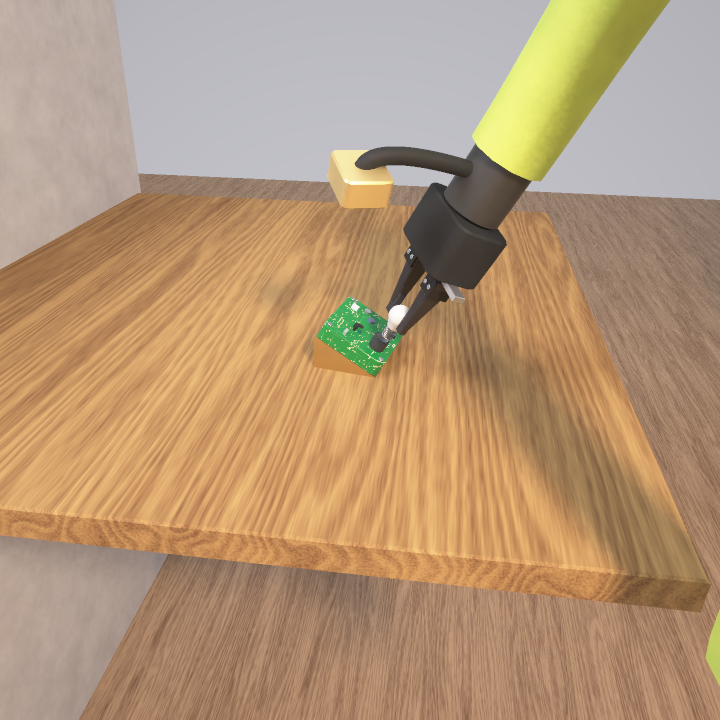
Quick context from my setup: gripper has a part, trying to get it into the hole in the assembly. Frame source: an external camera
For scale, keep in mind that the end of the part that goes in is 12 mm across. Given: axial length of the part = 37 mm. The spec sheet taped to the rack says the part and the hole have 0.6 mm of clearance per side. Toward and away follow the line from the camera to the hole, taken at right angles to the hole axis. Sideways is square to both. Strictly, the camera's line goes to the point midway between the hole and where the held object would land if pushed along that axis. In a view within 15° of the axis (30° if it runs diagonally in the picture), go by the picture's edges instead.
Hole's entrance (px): (382, 337)
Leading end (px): (386, 336)
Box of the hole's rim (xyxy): [376, 333, 388, 342]
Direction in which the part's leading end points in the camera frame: [-0.47, 0.69, 0.55]
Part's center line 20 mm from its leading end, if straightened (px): (397, 321)
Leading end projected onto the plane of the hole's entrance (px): (380, 345)
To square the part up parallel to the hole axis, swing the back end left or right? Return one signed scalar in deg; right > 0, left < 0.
0
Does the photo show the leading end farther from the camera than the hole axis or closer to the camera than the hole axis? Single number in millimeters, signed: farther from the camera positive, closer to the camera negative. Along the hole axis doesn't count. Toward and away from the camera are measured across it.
-15.2
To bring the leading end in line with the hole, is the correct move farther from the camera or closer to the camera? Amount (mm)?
15.2 mm farther
